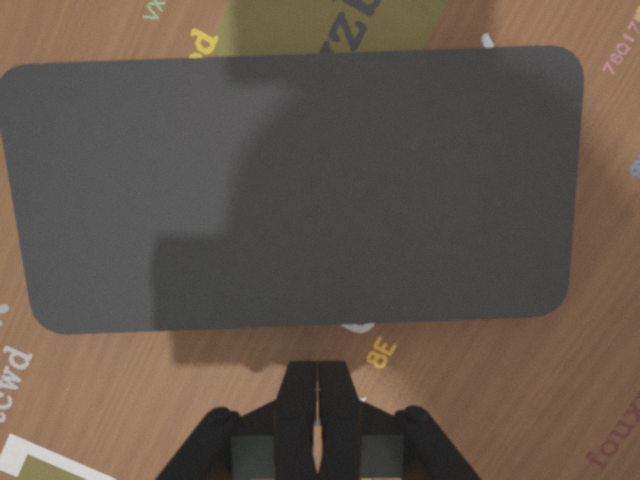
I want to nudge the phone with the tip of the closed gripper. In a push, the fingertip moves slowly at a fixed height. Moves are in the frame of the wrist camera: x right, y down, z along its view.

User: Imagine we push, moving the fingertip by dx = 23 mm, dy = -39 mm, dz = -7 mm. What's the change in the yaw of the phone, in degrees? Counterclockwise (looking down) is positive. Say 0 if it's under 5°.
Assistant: 19
